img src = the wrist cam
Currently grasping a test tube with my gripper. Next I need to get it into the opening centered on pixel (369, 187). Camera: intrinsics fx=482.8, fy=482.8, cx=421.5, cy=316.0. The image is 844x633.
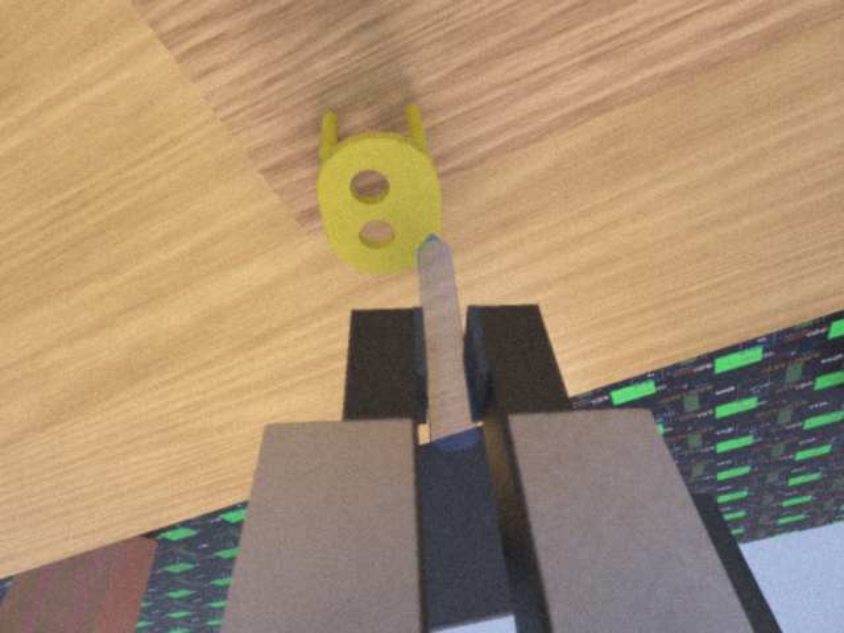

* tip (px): (432, 236)
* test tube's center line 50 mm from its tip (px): (449, 391)
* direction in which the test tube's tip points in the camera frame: [-0.05, -0.69, 0.72]
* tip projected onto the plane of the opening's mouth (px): (421, 176)
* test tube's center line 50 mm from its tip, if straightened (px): (460, 400)
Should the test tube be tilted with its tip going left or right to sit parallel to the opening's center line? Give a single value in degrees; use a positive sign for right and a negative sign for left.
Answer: -2
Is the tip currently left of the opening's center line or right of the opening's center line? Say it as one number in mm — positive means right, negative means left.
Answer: 15.9
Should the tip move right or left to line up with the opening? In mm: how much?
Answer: left, 15.9 mm
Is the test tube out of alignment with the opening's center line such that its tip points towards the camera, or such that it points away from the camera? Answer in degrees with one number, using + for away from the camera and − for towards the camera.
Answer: 3
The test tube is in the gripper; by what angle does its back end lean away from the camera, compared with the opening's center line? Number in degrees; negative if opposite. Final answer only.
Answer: -3
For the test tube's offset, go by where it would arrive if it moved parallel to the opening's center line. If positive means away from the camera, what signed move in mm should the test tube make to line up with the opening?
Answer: +1.9 mm
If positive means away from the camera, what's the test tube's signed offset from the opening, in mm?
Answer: -1.9 mm
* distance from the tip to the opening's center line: 16.0 mm
